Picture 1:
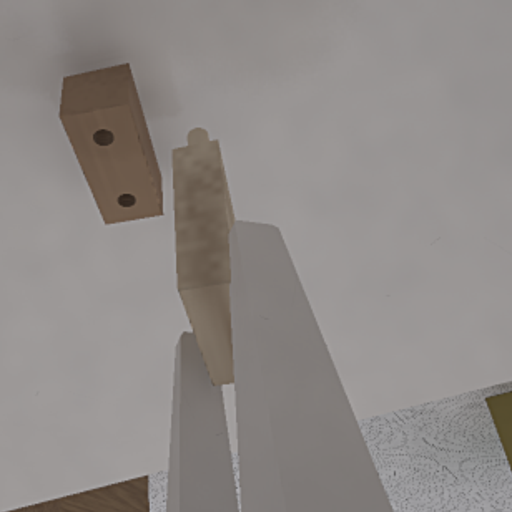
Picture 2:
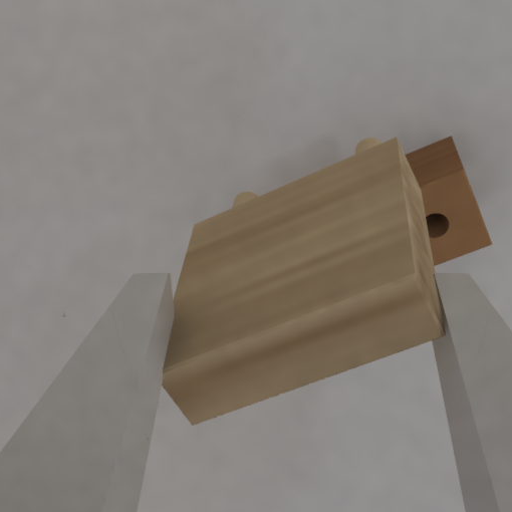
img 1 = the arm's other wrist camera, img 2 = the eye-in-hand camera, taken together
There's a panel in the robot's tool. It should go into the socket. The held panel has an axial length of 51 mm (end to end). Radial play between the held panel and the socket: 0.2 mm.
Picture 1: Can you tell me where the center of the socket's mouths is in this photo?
(115, 170)
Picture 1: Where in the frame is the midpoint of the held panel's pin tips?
(206, 172)
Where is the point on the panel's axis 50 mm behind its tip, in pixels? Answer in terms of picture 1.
(221, 334)
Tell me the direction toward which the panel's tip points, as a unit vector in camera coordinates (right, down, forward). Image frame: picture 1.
[0.01, -0.79, 0.61]
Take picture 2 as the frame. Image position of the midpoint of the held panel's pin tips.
(307, 176)
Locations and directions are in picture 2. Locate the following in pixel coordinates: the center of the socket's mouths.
(378, 247)
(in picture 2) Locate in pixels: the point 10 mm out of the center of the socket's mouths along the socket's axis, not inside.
(382, 273)
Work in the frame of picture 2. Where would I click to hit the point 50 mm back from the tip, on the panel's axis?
(295, 349)
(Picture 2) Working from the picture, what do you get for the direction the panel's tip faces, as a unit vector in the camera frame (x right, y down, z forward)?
[0.04, -0.57, 0.82]
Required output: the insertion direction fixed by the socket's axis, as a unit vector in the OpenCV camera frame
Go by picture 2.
[0.00, -0.56, 0.83]
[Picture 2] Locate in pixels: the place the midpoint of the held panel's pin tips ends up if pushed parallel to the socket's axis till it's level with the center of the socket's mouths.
(307, 149)
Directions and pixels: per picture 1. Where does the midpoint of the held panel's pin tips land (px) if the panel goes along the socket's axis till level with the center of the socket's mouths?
(203, 141)
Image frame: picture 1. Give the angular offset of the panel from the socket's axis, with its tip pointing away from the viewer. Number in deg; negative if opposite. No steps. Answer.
2
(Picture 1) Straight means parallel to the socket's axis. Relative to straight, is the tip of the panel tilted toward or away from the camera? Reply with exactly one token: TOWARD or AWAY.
AWAY
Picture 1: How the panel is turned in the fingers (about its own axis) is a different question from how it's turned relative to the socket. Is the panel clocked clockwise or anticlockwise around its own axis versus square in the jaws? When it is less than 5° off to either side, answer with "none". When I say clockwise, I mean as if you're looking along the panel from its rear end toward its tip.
anticlockwise
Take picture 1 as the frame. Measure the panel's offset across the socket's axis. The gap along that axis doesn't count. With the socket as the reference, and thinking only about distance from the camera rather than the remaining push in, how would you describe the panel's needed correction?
Further from the camera
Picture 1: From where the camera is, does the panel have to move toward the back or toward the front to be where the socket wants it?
back
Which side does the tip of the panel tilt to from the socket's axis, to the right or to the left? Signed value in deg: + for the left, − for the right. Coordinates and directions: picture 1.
-1
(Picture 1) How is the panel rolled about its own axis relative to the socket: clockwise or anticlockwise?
anticlockwise
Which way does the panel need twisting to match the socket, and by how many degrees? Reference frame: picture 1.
Clockwise, 2°
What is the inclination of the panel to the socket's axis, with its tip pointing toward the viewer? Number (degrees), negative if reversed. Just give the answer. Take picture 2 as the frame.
1
